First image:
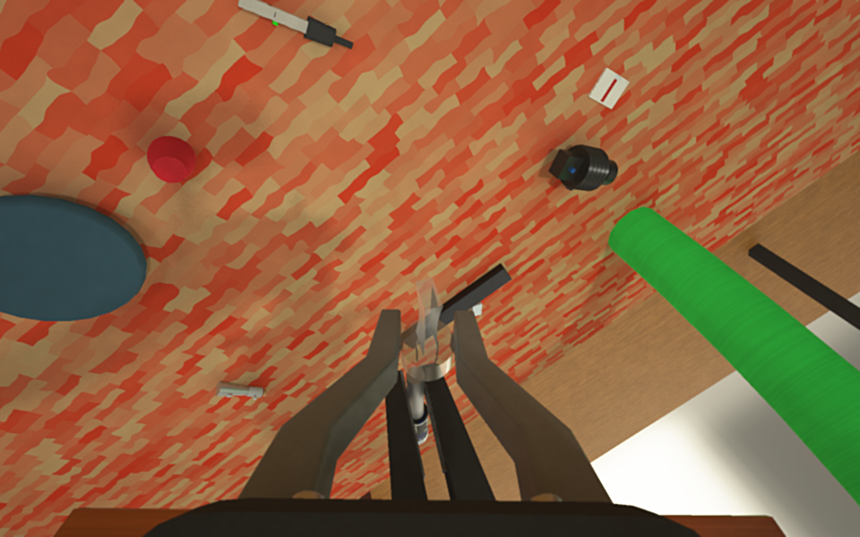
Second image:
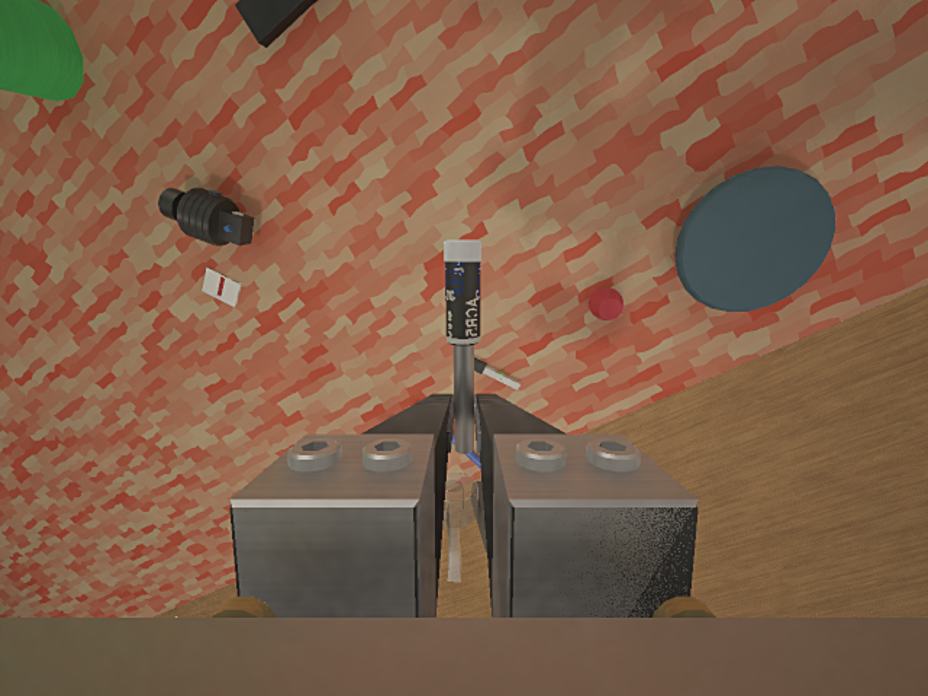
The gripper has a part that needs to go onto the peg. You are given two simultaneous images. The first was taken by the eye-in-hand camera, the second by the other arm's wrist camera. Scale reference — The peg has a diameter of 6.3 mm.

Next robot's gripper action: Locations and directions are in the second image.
Move the part 3.7 mm right and 0.6 mm farther from the camera. Then push it straight on.
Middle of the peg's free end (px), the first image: (415, 375)
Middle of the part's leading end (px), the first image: (426, 356)
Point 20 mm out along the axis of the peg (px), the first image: (414, 347)
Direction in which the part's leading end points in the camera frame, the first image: [-0.02, 0.63, 0.78]
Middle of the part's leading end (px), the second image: (453, 485)
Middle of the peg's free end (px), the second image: (464, 448)
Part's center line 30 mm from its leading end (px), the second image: (454, 560)
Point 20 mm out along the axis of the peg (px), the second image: (464, 501)
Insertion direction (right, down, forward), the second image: [-0.01, -0.97, -0.24]
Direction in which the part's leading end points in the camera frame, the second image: [-0.01, -0.97, -0.24]
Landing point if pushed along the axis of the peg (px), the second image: (452, 449)
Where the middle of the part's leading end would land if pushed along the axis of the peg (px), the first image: (426, 374)

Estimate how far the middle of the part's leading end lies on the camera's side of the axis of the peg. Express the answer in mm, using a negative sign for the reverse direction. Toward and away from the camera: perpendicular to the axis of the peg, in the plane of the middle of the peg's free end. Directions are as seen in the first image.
-0.2
